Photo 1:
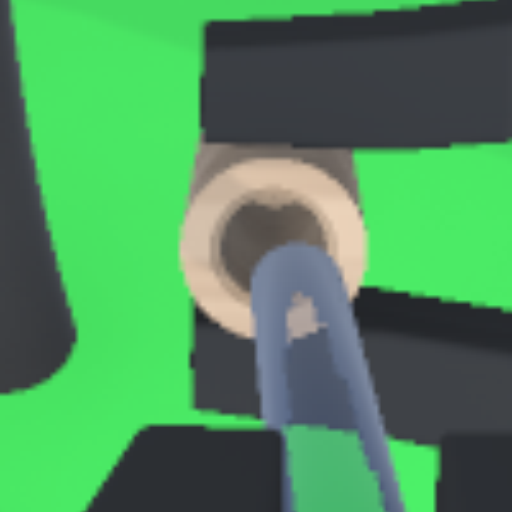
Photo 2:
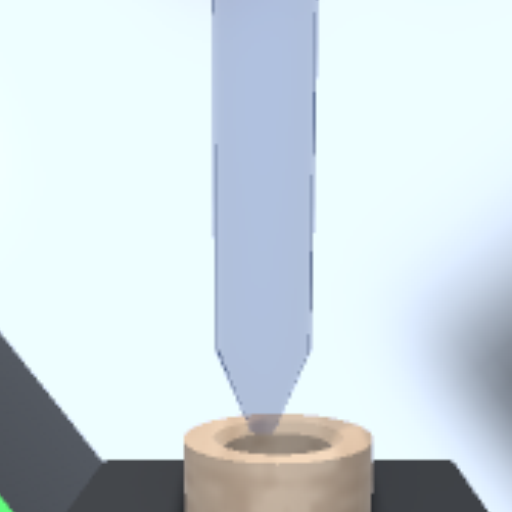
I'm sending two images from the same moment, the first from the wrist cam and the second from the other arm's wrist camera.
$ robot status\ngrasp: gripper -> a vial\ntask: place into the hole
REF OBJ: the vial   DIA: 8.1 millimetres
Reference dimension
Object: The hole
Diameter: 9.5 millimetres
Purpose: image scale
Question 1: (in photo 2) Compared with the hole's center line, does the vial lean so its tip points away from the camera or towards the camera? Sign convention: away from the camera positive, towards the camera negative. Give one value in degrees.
+2
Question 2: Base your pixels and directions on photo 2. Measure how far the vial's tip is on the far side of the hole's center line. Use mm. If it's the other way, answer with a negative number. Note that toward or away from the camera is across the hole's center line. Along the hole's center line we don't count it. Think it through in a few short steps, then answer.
Photo 2: tip at (262, 430), hole at (278, 437)
Photo 1: tip at (293, 269), hole at (273, 250)
Let g be the gap along the axis, d the offset away from photo 2's camera, and s the offset to the right in photo 2
s ≈ -1.4 mm
In photo 2 it looks 0.5 mm out along the axis: 0.97 g + 0.26 d = 0.5
In photo 1 it looks 1.8 mm across the axis (right is positive): -1.0 d + 0.02 s = 1.8
Solving: g = 1.0 mm, d = -1.8 mm
Answer: -1.8
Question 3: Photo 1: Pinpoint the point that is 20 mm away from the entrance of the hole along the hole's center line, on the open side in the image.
(273, 310)
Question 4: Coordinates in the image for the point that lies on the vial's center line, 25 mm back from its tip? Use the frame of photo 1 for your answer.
(307, 345)
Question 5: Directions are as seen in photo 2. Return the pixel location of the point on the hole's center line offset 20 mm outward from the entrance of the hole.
(278, 203)
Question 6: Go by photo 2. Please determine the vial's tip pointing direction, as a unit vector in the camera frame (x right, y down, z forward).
[-0.01, 0.93, 0.36]
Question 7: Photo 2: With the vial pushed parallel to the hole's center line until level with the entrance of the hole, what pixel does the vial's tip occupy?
(262, 442)
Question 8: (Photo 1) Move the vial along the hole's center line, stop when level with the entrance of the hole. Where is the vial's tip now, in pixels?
(293, 266)
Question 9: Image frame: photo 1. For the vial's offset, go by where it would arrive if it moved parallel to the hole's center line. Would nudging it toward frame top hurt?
No
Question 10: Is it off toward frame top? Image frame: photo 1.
No
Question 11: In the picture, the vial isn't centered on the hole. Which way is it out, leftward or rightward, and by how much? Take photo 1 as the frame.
Rightward, 1.7 mm
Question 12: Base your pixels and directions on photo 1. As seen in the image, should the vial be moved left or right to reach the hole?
Left
